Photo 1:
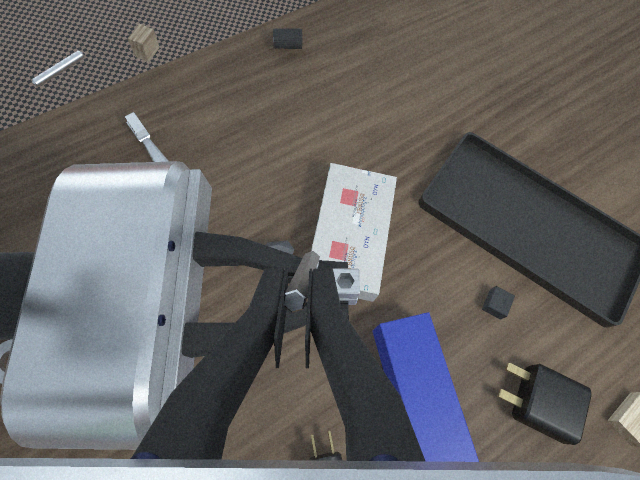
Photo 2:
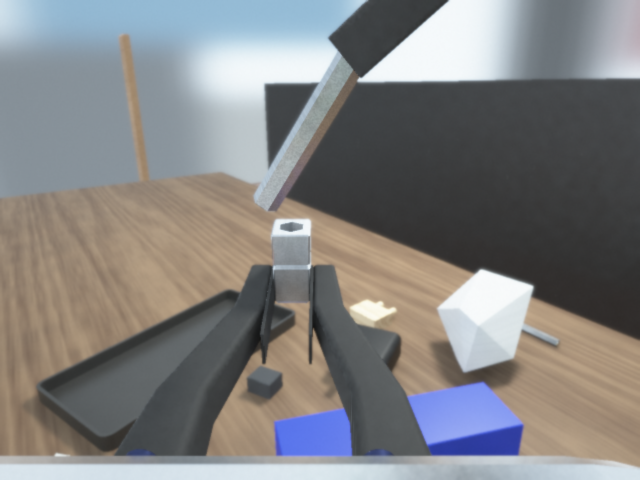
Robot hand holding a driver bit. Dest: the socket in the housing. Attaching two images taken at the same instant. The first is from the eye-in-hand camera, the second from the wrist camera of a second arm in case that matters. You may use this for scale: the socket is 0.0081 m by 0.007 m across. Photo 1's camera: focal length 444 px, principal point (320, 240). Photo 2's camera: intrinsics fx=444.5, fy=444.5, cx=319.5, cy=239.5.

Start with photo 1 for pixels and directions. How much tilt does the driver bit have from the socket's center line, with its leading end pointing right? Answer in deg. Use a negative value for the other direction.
3
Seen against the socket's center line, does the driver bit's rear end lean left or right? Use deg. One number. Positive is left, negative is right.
3
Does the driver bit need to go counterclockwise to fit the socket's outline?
No
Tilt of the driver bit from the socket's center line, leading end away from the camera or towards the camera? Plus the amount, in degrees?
Away, 31 deg
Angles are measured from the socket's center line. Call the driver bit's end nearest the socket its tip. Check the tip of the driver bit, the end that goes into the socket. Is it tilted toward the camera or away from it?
Away from it
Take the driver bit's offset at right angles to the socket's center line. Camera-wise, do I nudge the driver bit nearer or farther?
nearer
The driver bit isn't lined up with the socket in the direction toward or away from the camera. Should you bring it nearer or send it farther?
Nearer
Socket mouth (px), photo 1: (345, 280)
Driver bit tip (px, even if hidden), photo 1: (311, 258)
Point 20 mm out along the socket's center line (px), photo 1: (347, 267)
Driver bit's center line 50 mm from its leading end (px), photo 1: (296, 295)
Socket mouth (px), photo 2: (291, 226)
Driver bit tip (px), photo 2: (264, 204)
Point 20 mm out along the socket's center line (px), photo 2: (289, 161)
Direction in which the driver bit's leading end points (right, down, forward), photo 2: [-0.52, 0.75, 0.41]
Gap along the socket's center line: 0.0123 m
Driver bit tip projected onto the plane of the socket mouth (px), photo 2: (266, 247)
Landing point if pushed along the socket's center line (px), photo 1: (312, 267)
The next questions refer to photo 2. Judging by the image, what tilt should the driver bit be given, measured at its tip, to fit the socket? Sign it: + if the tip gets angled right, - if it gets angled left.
31°
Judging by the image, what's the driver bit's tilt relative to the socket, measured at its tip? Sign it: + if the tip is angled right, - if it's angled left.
-31°
